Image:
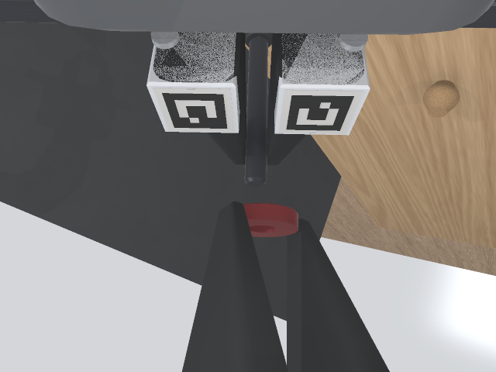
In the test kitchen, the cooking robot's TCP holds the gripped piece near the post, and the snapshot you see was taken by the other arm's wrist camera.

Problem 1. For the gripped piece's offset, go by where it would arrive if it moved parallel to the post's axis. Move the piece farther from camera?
Yes
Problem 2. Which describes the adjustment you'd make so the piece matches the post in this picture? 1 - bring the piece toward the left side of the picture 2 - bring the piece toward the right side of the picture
1
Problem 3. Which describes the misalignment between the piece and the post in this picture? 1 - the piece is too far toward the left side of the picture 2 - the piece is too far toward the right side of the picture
2
